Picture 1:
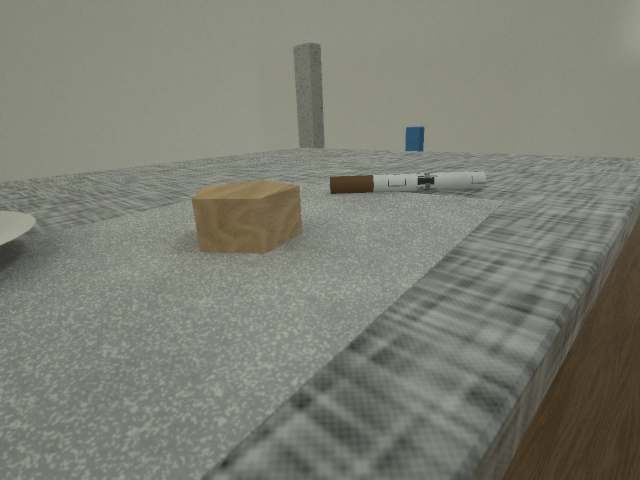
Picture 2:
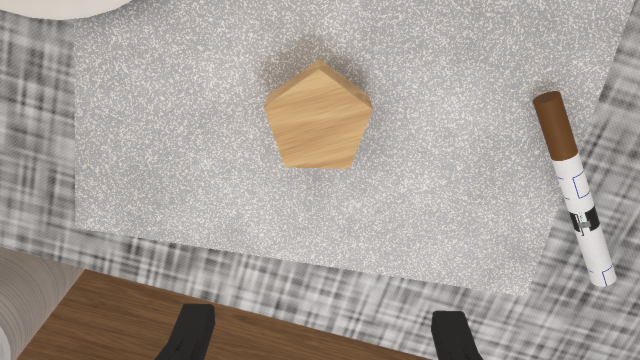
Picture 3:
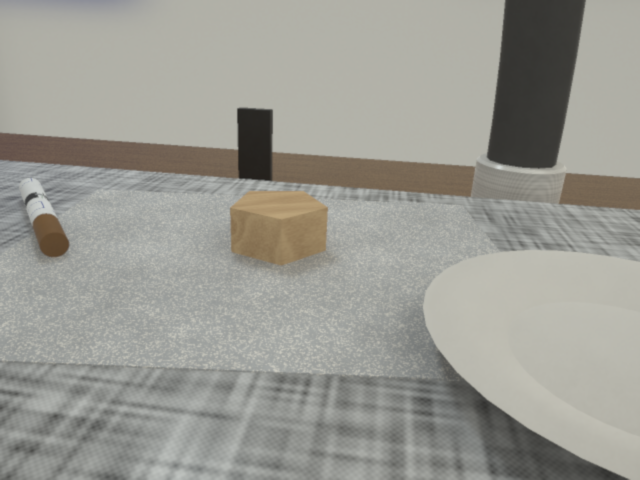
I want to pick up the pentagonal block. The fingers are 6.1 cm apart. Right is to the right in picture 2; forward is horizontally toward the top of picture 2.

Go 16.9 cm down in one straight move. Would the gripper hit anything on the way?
No.
